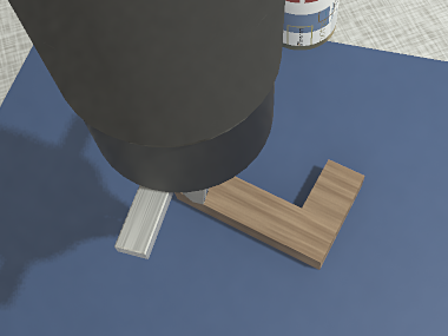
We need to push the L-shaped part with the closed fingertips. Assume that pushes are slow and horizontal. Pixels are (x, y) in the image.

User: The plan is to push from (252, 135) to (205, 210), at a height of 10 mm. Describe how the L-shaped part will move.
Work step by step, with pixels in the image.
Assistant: In the image, it goes mostly down.
The center of mass is at (276, 207).
The push's line passes left of the center of mass.
Pushing down, left of the center of mass, turns it counterclockwise.
Answer: It slides, and turns counterclockwise by about 30° (seen from above).
